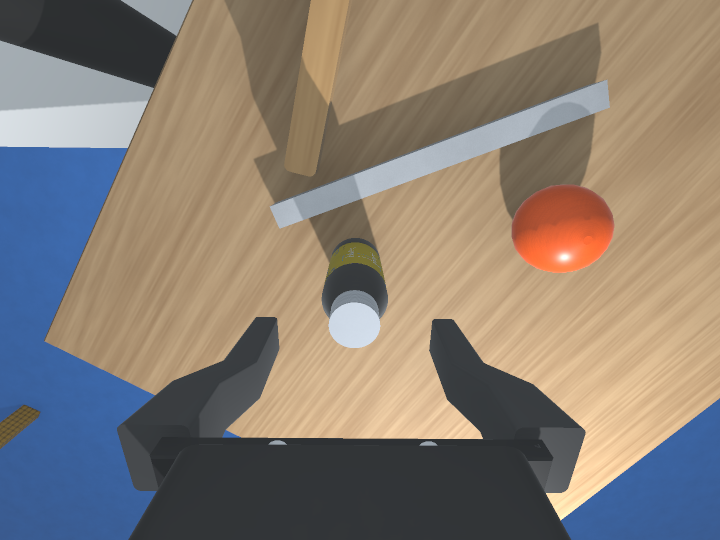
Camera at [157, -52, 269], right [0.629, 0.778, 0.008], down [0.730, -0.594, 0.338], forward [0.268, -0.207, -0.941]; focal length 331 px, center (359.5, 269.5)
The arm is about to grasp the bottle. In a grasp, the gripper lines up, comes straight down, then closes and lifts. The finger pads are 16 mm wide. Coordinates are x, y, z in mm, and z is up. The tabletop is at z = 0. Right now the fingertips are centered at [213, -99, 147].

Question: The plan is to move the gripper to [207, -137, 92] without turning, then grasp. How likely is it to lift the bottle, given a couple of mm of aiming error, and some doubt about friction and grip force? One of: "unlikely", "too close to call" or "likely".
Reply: unlikely
